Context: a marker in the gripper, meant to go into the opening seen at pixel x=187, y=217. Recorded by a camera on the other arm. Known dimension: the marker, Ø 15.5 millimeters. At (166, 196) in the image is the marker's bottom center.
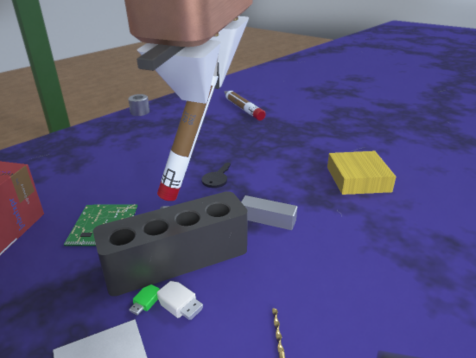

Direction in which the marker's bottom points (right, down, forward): [-0.33, 0.88, 0.33]
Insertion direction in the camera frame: [0.04, 0.86, 0.51]

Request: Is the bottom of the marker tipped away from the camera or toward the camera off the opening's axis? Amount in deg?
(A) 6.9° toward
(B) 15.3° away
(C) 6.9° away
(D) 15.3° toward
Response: A

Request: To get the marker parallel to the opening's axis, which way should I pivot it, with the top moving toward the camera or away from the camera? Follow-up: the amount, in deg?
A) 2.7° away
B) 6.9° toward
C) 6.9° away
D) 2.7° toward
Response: B

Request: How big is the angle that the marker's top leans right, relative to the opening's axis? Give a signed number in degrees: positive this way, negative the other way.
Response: 22.6

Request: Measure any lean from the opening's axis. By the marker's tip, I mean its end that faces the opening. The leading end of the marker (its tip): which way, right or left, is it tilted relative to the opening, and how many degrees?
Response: Left, 22.6°
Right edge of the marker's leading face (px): (174, 198)
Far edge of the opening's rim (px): (186, 210)
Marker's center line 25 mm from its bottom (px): (176, 167)

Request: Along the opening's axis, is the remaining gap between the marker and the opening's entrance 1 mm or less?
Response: No

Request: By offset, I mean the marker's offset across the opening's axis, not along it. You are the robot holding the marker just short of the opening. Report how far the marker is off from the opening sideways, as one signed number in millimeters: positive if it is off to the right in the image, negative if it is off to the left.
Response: -14.4 mm

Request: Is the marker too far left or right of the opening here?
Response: left

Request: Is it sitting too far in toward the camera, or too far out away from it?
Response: Too far out away from it

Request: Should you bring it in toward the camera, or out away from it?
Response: In toward the camera
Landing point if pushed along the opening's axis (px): (168, 212)
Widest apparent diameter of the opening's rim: 24 px
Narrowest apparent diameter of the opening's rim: 14 px
